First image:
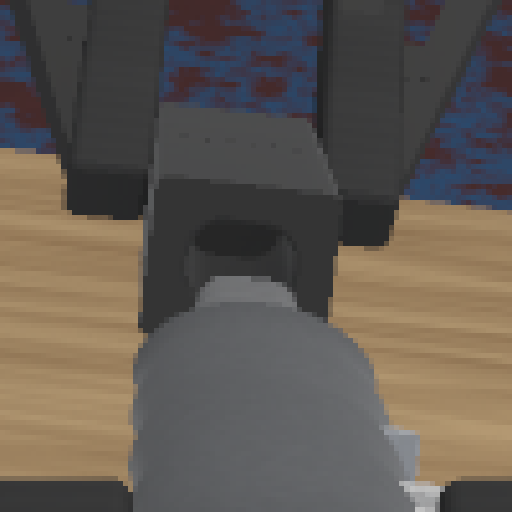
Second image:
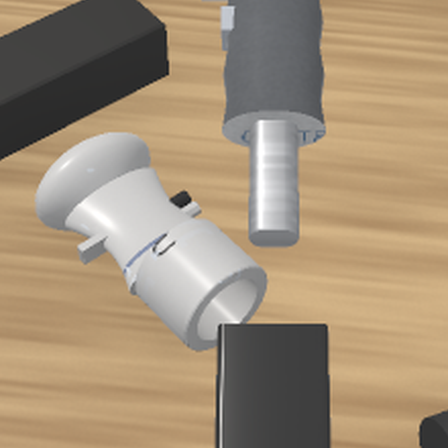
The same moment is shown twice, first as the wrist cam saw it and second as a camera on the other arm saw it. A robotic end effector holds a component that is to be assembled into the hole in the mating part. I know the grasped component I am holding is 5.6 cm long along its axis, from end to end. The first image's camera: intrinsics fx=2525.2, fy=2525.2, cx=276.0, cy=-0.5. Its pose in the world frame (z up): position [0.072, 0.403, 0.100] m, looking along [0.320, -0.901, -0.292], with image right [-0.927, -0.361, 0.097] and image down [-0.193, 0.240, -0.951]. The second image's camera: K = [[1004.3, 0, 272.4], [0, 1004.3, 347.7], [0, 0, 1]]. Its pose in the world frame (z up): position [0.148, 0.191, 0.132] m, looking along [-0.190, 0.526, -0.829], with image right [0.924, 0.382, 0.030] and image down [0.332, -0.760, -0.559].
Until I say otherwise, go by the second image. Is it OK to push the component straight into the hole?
Yes. It's lined up and straight, so push it straight in.
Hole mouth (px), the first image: (240, 265)
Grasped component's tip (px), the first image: (245, 313)
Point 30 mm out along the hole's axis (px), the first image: (257, 379)
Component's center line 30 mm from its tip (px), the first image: (265, 450)
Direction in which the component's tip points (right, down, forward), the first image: [-0.04, -0.11, 0.99]
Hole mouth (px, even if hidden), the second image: (272, 342)
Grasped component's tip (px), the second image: (273, 238)
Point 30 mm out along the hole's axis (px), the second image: (272, 131)
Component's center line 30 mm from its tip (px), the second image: (273, 44)
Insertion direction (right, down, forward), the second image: [0.00, 0.92, -0.39]
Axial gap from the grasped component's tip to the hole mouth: 14 mm
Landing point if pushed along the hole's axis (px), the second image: (273, 342)
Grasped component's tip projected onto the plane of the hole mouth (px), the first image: (238, 265)
